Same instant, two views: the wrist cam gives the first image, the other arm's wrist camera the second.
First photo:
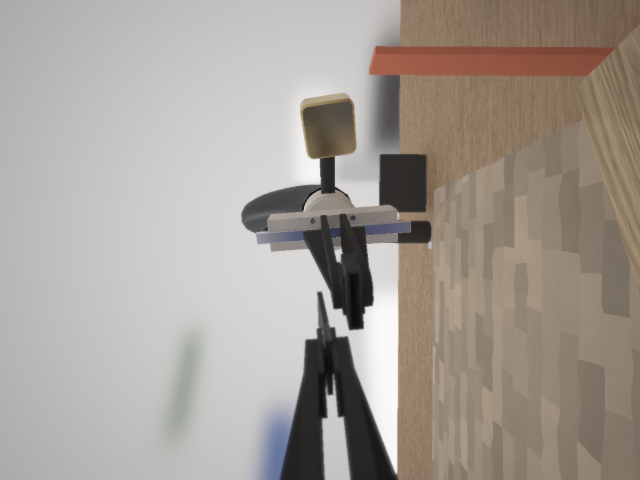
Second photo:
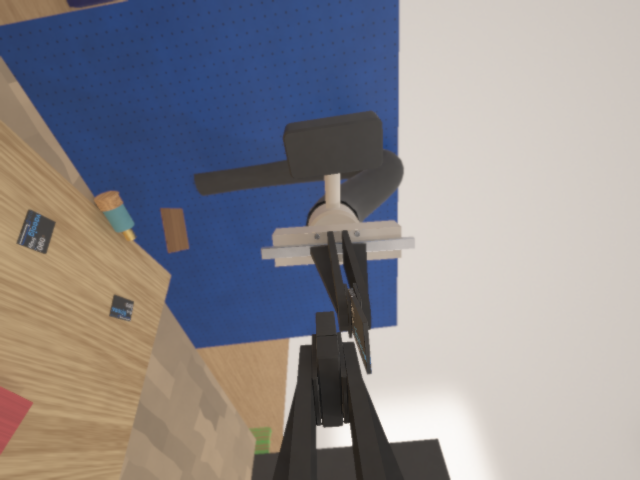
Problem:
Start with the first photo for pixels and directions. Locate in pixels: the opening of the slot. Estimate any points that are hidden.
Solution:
x=355, y=301
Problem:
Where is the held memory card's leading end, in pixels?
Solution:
x=320, y=315
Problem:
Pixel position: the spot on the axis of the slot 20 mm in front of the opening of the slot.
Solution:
x=362, y=326
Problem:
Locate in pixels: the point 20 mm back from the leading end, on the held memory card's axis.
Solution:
x=325, y=345
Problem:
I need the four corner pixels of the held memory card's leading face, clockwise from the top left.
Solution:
x=317, y=291, x=321, y=290, x=323, y=337, x=318, y=337
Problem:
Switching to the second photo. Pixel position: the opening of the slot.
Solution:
x=327, y=343
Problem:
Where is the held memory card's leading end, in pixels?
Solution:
x=367, y=349
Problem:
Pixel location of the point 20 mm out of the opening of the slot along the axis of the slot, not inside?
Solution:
x=325, y=314
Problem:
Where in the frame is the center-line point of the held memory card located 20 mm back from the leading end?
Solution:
x=357, y=322
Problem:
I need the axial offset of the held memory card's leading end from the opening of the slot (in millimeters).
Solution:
1
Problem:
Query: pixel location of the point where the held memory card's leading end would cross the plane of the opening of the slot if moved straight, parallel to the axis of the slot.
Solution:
x=368, y=351
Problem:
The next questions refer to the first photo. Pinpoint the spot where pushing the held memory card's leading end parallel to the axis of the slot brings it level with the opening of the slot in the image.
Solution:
x=320, y=313
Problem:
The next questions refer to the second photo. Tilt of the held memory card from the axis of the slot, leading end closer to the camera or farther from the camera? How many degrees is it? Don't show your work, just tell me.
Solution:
4° closer
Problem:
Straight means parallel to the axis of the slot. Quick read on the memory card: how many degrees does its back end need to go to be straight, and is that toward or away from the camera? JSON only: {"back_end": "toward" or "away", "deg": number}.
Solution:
{"back_end": "toward", "deg": 4}
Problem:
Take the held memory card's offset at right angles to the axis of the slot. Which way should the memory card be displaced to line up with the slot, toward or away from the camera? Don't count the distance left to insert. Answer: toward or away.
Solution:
toward
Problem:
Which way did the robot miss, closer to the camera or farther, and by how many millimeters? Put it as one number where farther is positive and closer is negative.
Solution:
+6 mm
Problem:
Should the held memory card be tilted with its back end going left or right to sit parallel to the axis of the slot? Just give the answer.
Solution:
right
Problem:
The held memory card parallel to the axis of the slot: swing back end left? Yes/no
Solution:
no
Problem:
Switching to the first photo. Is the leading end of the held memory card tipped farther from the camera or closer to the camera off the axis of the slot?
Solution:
closer
